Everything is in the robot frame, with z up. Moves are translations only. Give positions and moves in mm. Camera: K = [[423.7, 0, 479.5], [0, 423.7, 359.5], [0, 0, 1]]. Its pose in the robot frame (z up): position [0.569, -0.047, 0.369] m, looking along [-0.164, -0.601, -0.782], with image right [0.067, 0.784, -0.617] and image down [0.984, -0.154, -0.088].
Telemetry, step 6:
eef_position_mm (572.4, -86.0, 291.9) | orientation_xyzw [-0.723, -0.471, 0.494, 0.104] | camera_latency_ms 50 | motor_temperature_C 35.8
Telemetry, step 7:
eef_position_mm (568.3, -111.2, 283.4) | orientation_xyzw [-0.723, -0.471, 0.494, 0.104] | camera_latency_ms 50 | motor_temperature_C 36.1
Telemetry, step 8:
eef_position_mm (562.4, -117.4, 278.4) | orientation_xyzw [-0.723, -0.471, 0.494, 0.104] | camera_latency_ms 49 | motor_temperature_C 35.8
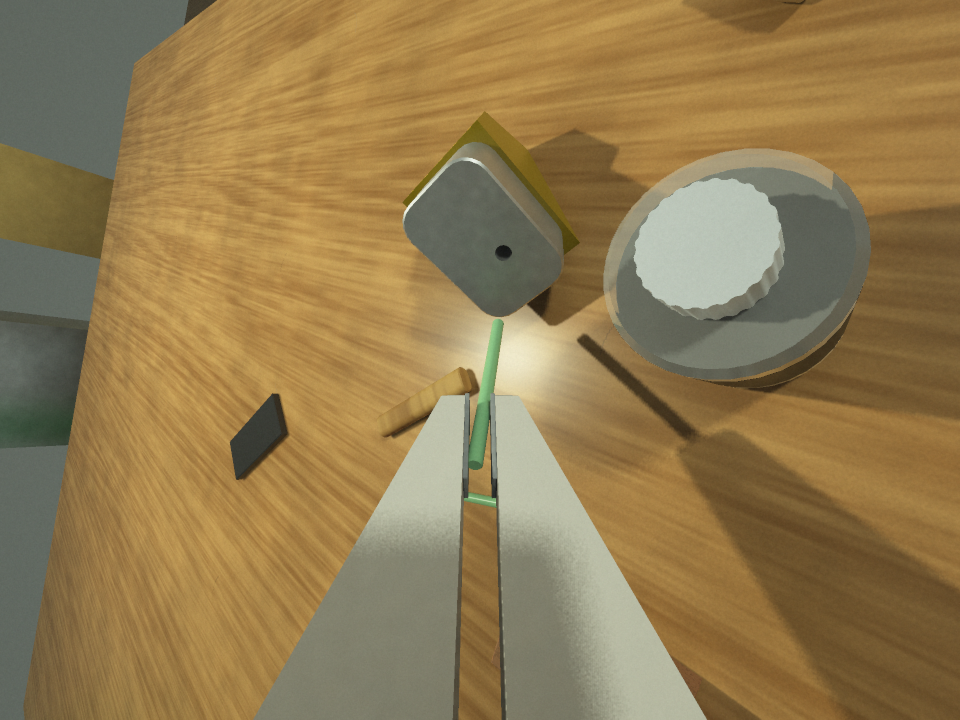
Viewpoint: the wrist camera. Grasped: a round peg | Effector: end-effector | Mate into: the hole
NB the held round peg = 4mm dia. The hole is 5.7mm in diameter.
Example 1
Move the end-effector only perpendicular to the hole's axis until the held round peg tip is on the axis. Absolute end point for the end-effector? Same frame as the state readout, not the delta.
(547.5, -106.5, 290.3)
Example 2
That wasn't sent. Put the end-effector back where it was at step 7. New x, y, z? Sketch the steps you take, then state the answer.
Now at (562.4, -117.4, 278.4)
Move by (5.9, 6.2, 5.0)
x: 562.4 + 5.9 = 568.3
y: -117.4 + 6.2 = -111.2
z: 278.4 + 5.0 = 283.4
Answer: (568.3, -111.2, 283.4)
